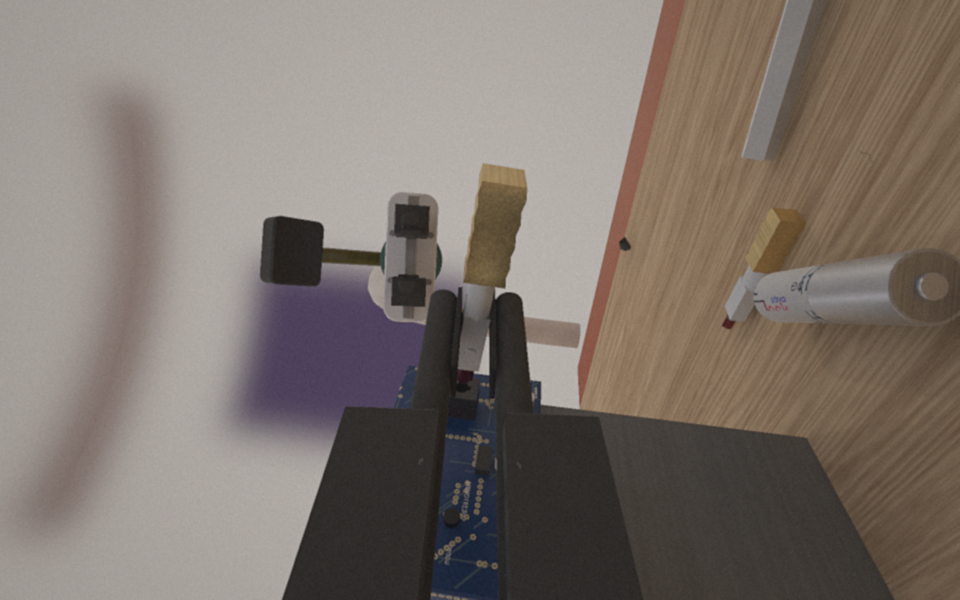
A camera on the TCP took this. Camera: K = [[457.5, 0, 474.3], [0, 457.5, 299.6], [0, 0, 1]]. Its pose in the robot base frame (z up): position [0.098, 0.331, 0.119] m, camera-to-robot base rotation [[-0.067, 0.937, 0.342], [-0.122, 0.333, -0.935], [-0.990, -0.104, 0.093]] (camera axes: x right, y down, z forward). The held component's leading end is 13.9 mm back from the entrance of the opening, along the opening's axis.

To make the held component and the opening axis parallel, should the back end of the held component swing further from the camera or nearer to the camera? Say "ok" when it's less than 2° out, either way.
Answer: ok

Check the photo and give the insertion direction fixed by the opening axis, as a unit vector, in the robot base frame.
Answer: [0.96, -0.28, 0.00]

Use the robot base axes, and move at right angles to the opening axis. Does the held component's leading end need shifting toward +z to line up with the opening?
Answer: Yes

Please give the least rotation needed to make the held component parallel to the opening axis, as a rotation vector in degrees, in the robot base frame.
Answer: [2, 7, 0]

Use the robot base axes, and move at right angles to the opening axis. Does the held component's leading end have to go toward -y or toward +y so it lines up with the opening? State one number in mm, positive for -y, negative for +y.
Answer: 8.7

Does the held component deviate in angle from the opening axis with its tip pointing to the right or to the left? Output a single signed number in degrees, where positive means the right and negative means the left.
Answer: -7

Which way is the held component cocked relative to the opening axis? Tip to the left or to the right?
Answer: Left

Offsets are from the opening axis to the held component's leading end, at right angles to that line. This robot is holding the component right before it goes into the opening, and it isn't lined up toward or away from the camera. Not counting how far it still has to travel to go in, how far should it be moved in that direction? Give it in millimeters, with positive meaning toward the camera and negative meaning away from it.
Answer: -9.2 mm

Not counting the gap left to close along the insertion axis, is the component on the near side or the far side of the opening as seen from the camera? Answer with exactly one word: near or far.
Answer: near

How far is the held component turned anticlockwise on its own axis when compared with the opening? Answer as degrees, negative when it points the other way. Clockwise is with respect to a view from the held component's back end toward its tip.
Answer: 6

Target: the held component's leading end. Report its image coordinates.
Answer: (463, 378)

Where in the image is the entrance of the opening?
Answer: (461, 387)

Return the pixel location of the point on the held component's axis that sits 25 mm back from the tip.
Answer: (475, 319)

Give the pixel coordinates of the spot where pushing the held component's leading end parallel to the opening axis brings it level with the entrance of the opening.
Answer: (462, 407)

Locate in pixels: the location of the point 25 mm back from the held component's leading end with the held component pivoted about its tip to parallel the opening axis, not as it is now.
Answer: (464, 317)

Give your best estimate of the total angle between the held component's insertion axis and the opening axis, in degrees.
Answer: 7
